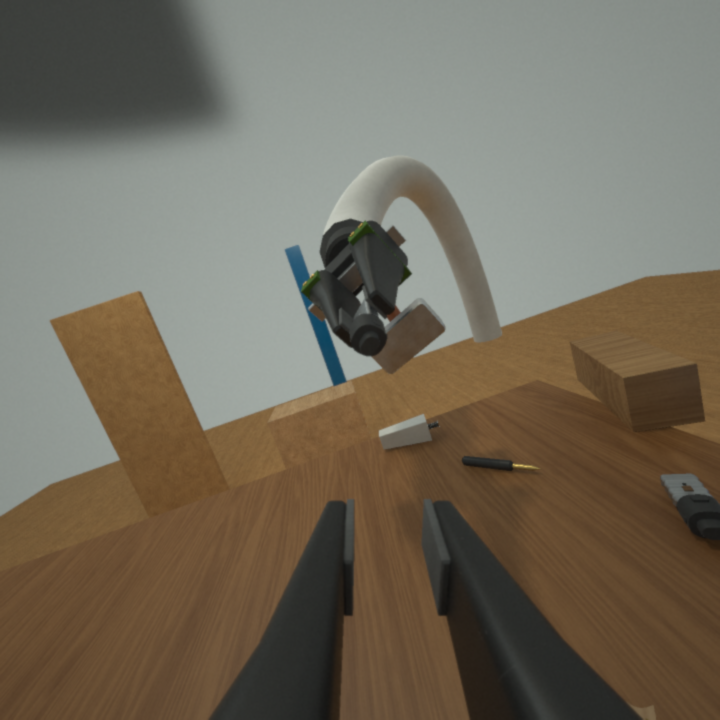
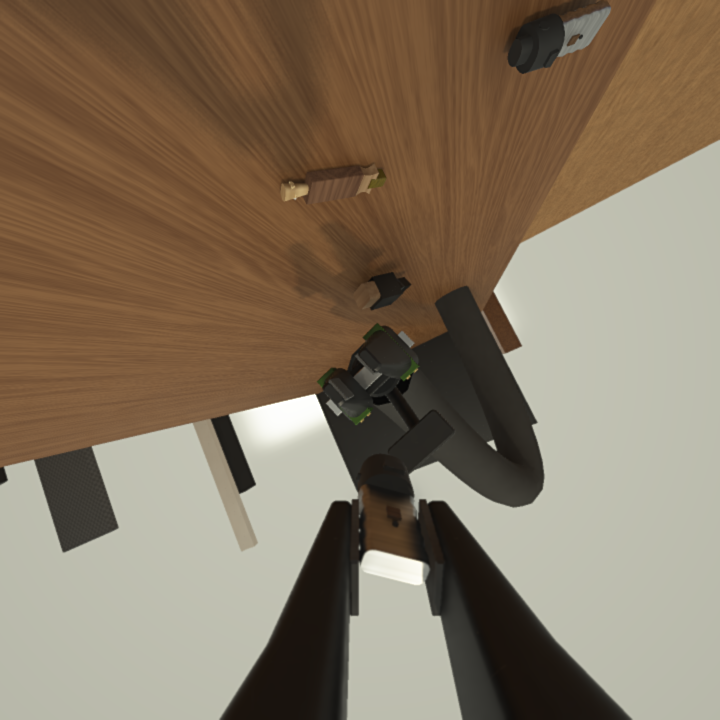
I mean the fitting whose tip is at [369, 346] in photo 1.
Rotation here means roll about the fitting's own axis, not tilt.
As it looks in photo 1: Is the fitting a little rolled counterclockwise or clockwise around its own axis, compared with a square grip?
Counterclockwise

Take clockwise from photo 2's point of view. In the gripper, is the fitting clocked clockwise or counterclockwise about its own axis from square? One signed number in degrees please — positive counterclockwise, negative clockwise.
-17.2

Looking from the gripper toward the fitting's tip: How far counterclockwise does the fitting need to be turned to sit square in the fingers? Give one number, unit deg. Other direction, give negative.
17.2
